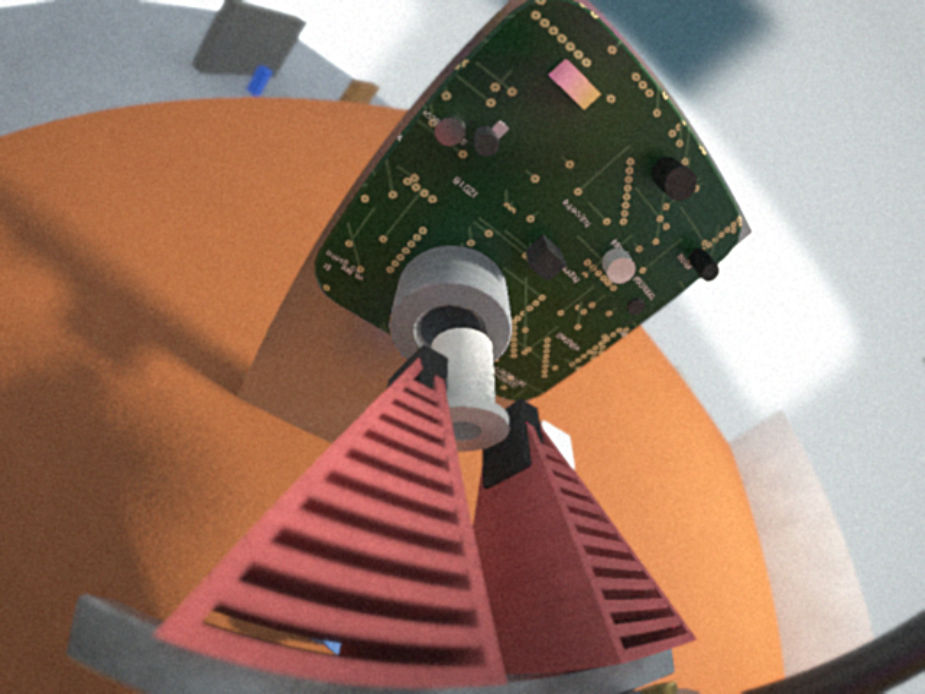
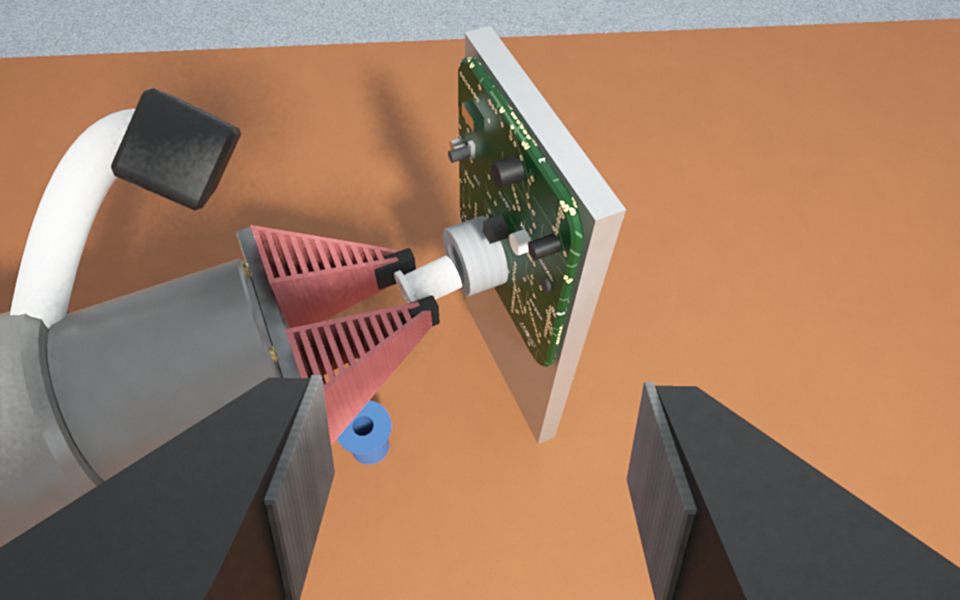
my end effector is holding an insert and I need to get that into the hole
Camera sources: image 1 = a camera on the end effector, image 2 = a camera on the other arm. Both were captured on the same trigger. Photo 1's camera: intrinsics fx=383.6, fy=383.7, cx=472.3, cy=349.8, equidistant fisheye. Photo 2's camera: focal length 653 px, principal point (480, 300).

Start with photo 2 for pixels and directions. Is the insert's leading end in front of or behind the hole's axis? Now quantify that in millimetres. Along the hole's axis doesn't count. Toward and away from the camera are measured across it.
in front, 1.8 mm
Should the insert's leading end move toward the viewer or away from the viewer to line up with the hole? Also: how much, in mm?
away, 1.8 mm
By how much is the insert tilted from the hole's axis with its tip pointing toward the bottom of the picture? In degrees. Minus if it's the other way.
-6.2
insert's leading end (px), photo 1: (461, 349)
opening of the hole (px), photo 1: (450, 333)
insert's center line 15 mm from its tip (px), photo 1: (461, 411)
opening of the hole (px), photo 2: (456, 262)
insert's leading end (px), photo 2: (453, 271)
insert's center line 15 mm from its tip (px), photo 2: (415, 289)
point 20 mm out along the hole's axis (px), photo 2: (404, 280)
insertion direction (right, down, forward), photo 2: [0.91, -0.34, 0.23]
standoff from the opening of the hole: 2.6 mm
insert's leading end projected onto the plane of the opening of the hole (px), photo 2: (459, 269)
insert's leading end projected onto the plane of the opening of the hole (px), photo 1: (461, 340)
